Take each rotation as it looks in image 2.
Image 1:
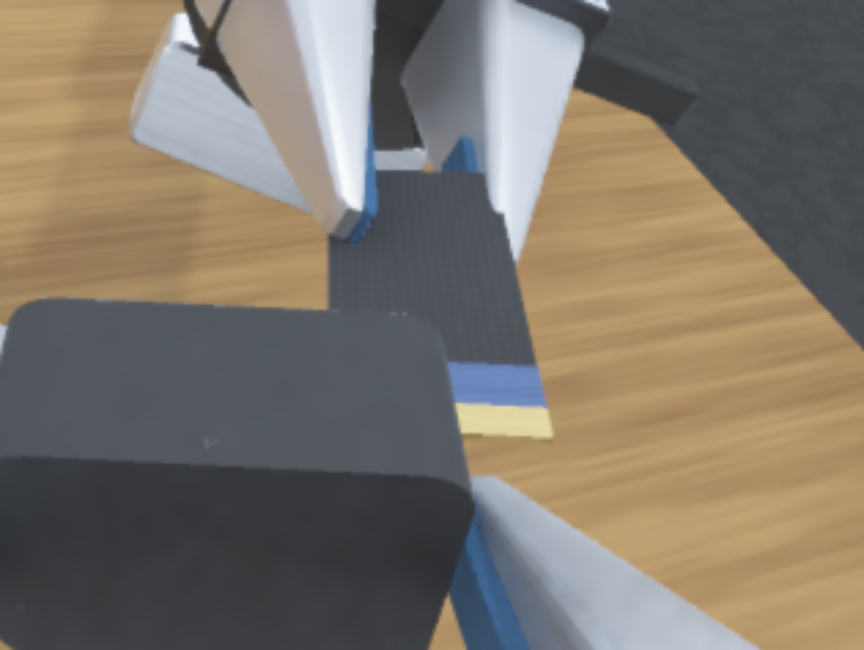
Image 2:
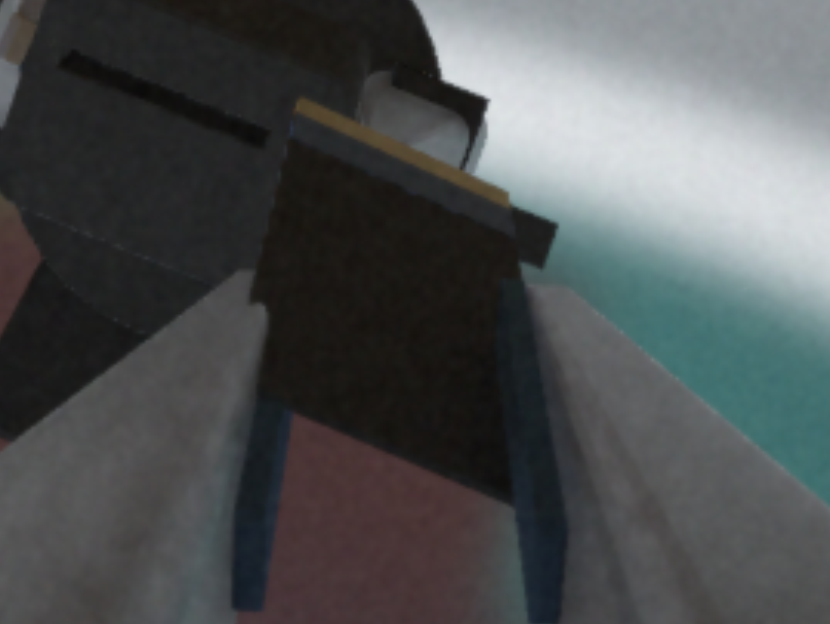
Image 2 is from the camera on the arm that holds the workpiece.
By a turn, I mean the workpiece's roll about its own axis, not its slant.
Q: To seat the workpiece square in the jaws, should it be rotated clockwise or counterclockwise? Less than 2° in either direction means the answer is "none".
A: Counterclockwise
